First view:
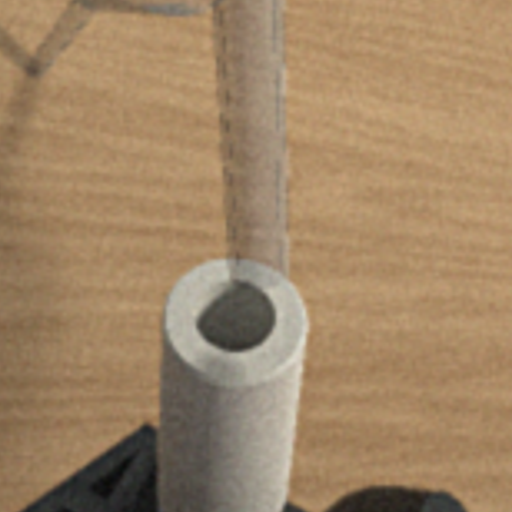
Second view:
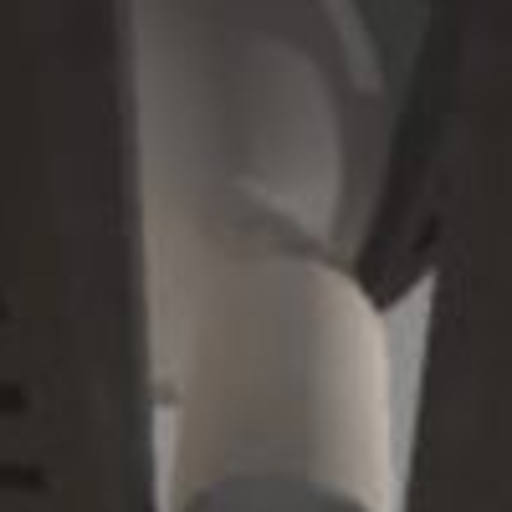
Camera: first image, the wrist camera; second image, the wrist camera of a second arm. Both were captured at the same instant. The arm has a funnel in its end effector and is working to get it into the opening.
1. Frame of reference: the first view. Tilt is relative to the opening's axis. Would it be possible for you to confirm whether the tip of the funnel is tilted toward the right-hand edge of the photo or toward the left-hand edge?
It is tilted toward the right-hand edge.

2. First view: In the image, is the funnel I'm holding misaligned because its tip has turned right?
Yes

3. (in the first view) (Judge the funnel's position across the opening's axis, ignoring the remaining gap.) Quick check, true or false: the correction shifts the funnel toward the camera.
False

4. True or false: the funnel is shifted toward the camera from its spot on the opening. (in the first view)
True

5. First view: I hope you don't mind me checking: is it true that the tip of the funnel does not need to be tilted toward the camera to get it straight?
Yes

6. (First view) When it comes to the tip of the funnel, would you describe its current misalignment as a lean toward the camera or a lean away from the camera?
Toward

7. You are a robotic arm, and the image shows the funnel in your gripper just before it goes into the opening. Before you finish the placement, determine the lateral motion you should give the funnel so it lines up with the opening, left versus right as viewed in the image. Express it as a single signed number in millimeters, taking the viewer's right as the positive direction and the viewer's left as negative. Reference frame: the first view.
-2.1 mm

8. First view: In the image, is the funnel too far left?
No
